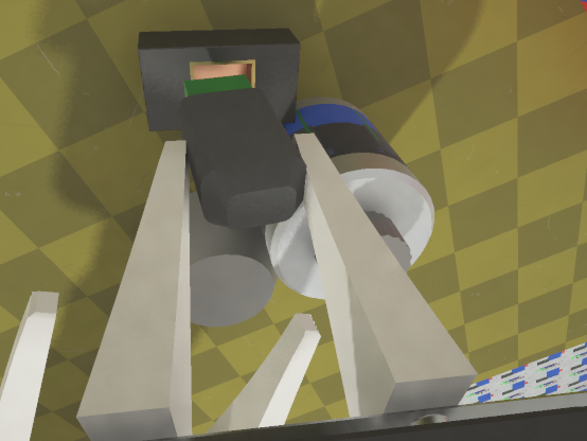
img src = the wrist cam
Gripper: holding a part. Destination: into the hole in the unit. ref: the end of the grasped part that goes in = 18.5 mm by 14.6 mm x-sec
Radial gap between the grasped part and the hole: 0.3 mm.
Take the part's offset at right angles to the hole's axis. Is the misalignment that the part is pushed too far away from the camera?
No

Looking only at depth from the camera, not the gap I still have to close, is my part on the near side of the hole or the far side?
It's on the near side.

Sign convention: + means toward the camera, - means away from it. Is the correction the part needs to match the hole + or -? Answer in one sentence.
The correction is -.

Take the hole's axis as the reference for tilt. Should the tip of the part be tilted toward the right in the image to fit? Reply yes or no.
yes

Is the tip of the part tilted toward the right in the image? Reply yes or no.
no

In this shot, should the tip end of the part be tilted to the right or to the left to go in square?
It should be tilted to the right.

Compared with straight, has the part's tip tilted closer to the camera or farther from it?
Closer to the camera.

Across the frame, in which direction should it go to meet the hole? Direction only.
right

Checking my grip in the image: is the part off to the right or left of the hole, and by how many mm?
Left, 3 mm
